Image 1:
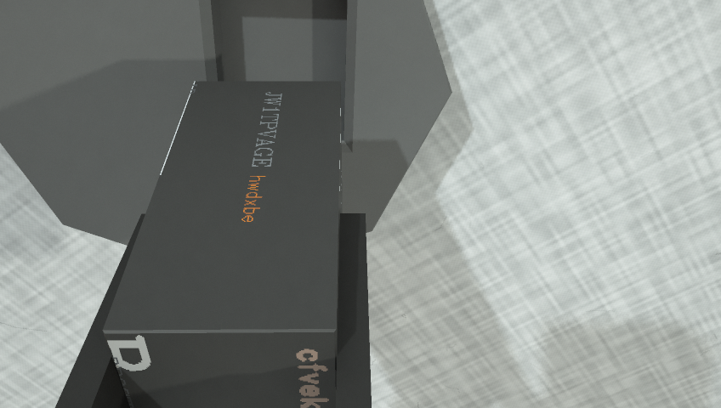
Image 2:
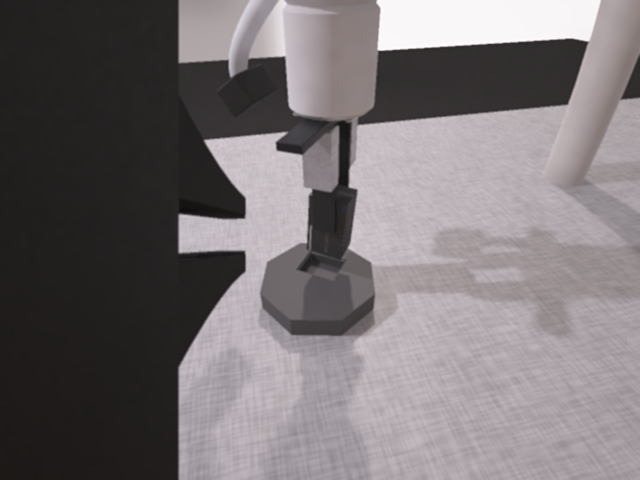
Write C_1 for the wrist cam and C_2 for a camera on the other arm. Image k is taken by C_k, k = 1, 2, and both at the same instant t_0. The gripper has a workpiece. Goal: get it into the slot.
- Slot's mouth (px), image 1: (280, 72)
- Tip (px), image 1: (274, 156)
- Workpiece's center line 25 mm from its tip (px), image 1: (261, 244)
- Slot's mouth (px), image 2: (321, 264)
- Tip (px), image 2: (328, 246)
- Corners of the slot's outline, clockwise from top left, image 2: (311, 251), (344, 260), (332, 279), (298, 268)
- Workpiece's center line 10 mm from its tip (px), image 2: (329, 237)
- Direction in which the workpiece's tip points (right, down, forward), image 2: [-0.05, 0.77, 0.63]
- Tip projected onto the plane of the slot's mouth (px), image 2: (328, 266)
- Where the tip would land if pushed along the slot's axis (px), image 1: (284, 102)

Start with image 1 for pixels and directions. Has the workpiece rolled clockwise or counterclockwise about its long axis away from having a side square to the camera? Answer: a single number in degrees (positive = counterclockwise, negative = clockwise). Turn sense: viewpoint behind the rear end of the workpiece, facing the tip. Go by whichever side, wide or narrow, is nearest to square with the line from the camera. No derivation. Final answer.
11

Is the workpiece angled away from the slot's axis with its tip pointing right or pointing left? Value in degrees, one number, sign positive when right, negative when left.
-1

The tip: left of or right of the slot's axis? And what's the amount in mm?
Right, 2 mm

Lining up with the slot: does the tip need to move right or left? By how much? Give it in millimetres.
Left, 2 mm

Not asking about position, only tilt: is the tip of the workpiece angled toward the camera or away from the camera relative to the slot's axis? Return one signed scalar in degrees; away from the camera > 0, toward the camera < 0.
-4

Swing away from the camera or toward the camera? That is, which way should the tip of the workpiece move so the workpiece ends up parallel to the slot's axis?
Away

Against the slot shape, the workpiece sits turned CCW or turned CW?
CCW

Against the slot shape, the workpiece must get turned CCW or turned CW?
CW

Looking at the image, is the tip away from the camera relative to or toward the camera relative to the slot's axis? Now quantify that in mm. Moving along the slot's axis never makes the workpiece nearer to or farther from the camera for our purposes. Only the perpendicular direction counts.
Away, 7 mm

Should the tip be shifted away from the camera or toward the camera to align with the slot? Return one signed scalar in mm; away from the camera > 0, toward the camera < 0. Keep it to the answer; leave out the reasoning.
-7

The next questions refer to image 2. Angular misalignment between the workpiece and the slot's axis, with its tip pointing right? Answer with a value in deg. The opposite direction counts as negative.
-4

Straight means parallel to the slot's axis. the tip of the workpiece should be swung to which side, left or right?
right
